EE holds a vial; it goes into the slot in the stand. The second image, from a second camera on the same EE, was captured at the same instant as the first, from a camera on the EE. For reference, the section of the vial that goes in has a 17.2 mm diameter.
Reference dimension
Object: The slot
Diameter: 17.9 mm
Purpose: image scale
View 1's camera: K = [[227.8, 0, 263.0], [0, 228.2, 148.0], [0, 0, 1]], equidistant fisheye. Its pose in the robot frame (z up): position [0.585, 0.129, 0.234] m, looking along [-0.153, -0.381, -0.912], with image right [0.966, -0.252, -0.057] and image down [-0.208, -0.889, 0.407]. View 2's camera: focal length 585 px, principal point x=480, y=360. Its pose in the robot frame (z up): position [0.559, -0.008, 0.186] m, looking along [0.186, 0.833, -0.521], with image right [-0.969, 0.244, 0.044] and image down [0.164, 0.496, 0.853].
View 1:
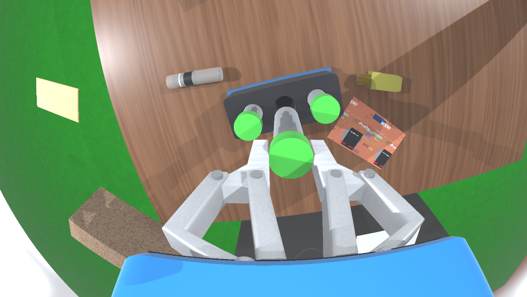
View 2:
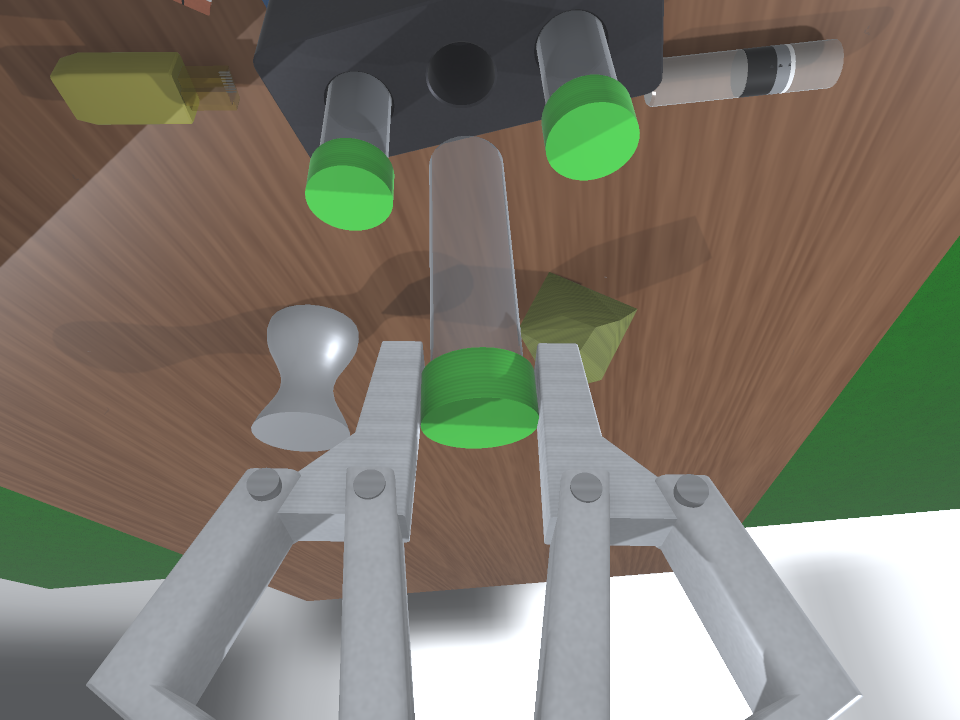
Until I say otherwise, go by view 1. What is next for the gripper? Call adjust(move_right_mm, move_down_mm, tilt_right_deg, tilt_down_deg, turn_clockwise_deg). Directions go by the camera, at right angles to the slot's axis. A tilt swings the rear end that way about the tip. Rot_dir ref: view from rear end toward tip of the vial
adjust(0.1, -0.3, 0, 0, 0)
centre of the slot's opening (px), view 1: x=285, y=106
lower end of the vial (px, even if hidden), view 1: x=286, y=117
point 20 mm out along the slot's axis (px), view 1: x=285, y=112
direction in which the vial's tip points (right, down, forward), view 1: [0.06, -0.40, 0.91]
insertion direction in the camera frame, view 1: [0.06, -0.41, 0.91]
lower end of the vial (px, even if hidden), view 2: x=466, y=164
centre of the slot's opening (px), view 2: x=461, y=76
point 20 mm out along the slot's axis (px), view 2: x=463, y=125
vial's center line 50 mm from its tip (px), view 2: x=476, y=344
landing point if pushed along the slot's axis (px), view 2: x=462, y=75
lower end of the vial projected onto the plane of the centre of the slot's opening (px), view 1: x=284, y=106
